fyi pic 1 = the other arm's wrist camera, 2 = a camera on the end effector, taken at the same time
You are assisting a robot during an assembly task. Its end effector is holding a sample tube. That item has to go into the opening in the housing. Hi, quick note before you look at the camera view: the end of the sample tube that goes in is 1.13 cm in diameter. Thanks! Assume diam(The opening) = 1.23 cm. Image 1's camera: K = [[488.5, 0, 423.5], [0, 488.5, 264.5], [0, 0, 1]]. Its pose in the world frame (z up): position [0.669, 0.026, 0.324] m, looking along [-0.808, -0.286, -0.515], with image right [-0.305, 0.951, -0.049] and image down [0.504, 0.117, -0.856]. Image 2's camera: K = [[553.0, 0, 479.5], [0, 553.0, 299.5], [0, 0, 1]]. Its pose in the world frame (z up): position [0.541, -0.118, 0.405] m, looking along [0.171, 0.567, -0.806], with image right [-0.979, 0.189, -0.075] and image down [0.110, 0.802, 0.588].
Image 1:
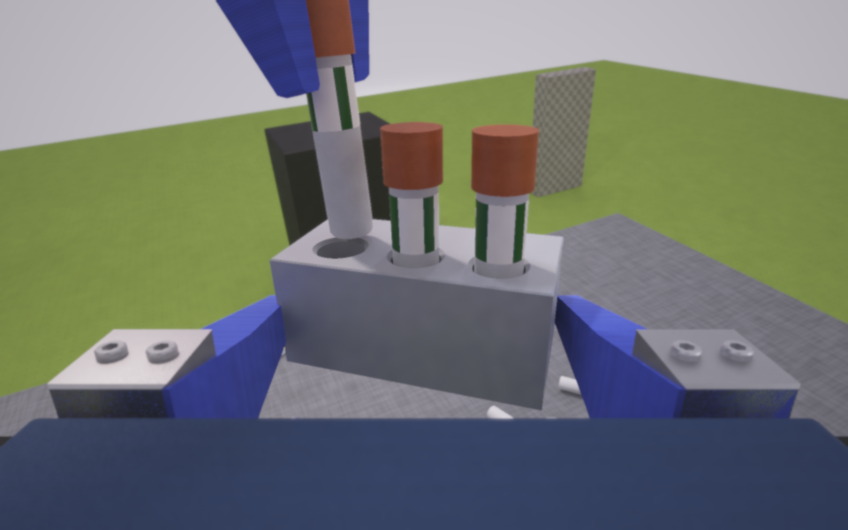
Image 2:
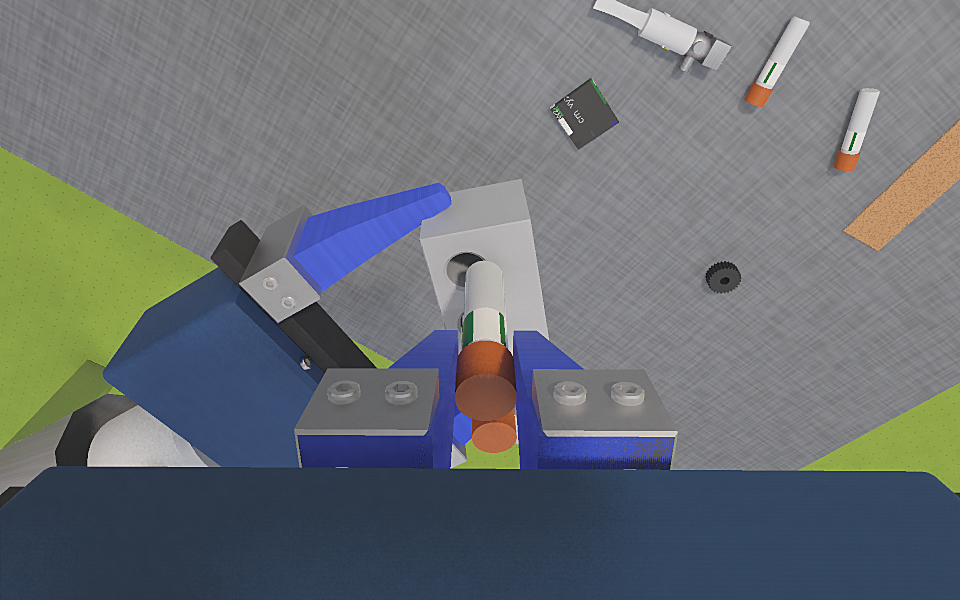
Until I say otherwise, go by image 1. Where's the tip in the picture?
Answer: [352, 231]
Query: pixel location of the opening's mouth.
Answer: [340, 247]
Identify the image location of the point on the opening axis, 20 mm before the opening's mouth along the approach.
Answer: [332, 169]
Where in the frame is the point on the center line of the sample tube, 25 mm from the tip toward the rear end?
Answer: [337, 134]
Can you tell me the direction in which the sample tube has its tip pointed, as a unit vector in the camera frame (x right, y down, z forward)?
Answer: [0.08, 0.90, 0.42]
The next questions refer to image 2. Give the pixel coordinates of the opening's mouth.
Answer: [466, 272]
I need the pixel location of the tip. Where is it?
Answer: [484, 275]
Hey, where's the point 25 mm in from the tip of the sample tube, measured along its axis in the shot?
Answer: [484, 322]
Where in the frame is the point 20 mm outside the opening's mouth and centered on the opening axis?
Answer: [466, 310]
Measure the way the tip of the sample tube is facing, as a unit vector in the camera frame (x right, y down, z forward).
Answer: [0.00, -0.53, 0.85]
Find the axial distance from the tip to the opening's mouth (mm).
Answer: 2.3
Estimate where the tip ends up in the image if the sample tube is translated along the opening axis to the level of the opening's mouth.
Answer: [484, 271]
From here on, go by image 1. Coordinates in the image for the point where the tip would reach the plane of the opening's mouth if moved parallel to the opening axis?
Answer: [353, 239]
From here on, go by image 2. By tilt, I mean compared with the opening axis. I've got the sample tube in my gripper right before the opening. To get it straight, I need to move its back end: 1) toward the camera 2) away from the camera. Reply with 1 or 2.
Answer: 2
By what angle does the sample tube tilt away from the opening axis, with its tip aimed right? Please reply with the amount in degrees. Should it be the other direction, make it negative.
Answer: +1.4
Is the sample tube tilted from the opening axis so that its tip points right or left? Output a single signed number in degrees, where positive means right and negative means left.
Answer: +1.4
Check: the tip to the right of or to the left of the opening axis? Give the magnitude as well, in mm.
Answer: 5.3 mm right
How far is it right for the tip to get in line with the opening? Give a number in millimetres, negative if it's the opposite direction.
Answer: -5.3
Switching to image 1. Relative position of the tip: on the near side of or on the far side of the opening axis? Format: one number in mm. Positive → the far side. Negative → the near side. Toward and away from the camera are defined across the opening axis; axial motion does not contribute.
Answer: +4.2
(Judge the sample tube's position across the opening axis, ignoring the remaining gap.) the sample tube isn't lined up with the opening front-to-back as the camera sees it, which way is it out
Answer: back, away from the camera
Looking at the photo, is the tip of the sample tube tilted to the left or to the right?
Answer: To the right.
